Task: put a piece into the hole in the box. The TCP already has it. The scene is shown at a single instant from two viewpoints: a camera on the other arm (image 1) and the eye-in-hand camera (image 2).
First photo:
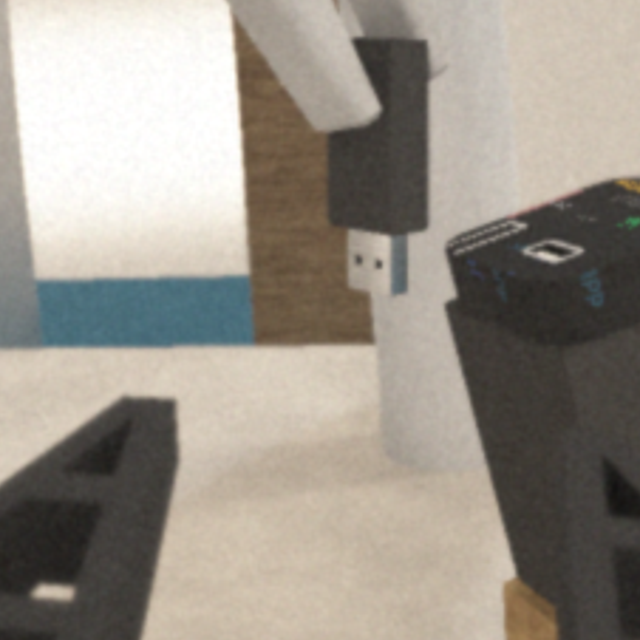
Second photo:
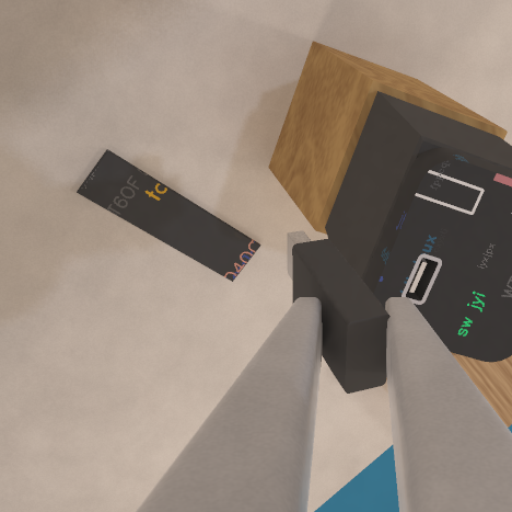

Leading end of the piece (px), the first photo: (377, 290)
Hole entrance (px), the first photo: (552, 251)
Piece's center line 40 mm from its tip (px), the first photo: (377, 79)
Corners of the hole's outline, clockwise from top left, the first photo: (526, 250), (548, 242), (579, 251), (556, 260)
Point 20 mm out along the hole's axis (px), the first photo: (528, 155)
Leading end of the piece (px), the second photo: (295, 251)
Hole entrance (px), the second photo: (421, 279)
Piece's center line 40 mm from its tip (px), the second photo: (354, 335)
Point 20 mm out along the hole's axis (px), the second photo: (439, 311)
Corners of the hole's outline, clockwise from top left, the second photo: (422, 257), (438, 262), (421, 301), (404, 296)
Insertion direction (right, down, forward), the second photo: [-0.15, -0.39, 0.91]
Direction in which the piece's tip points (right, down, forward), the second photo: [-0.38, -0.47, 0.80]
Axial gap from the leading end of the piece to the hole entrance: 5.5 mm
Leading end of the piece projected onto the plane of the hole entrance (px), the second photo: (293, 244)
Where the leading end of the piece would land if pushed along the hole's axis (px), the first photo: (385, 316)
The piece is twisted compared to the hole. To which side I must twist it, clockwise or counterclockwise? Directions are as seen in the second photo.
Clockwise
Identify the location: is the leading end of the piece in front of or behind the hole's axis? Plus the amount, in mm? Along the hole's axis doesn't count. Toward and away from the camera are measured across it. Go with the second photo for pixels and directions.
In front, 23.9 mm
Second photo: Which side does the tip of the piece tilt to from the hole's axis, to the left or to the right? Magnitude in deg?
Left, 11°
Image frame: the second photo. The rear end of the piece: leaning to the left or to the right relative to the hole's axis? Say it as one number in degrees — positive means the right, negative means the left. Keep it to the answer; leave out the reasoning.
11
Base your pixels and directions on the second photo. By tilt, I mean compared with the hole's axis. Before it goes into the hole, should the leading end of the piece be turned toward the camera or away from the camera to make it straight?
away
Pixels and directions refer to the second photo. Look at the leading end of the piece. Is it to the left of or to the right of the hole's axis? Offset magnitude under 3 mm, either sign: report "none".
Left
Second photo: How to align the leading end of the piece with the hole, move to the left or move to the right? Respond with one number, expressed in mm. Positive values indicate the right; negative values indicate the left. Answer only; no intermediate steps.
28.8
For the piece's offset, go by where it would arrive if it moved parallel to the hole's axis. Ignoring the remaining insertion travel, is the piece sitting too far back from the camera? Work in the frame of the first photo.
No.
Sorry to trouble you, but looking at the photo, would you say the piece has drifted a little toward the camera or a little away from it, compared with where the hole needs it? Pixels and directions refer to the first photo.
toward
